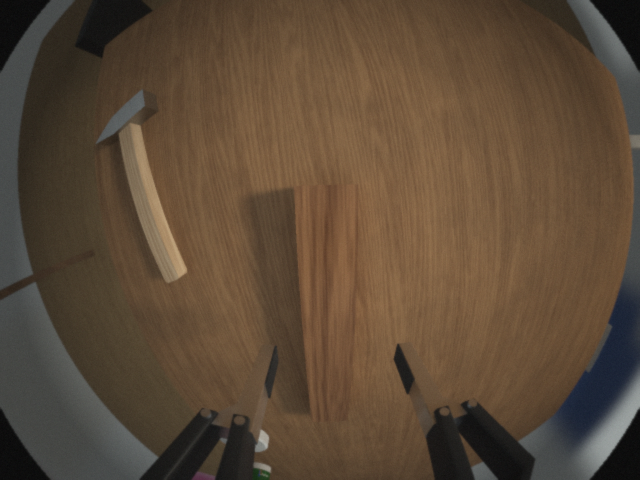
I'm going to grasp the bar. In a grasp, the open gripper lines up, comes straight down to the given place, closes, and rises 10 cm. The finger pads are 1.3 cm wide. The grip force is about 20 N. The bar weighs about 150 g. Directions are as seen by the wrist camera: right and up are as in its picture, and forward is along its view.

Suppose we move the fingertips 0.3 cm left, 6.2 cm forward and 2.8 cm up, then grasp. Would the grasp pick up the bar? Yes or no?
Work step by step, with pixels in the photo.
Open fingertips: (286, 286) and (370, 286)
Their height above the table: 1.2 cm
Way in: clear.
The fingers overlap it by 0.9 cm from their tips.
Width at the pads: 4.4 cm
Once gripped, the pads press on it head-on.
Weight: about 150 g
Center of mass: (328, 338), 5.5 cm horizontally from the middle of where it's gripped
The pads can hold that.
Answer: Yes
